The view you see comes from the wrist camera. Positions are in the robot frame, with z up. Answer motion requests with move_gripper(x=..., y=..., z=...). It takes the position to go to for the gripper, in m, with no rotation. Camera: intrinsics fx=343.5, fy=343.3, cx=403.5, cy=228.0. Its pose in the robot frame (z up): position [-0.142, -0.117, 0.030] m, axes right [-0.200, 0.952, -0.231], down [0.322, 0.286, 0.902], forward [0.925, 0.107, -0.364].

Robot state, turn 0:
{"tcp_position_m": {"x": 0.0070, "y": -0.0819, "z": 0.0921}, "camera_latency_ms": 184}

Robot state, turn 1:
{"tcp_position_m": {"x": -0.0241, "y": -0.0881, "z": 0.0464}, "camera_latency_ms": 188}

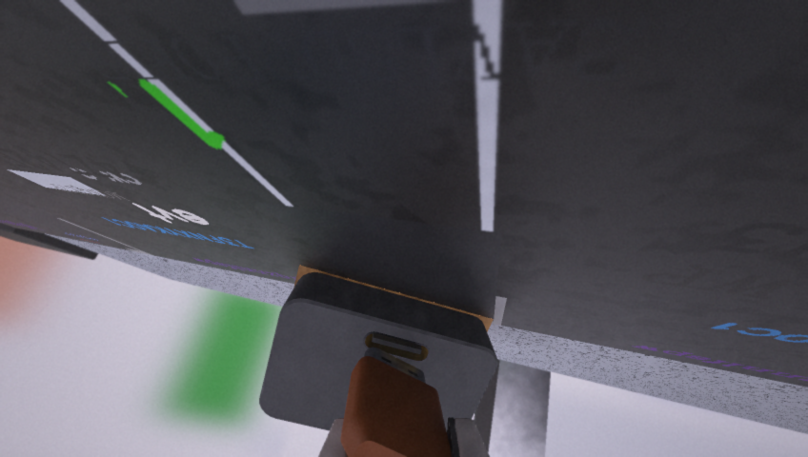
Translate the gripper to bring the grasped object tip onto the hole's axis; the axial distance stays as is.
move_gripper(x=-0.0263, y=-0.0883, z=0.0437)
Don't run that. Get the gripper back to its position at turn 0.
move_gripper(x=0.0070, y=-0.0819, z=0.0921)
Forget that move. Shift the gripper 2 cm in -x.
move_gripper(x=-0.0441, y=-0.0881, z=0.0464)
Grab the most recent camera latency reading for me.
188 ms
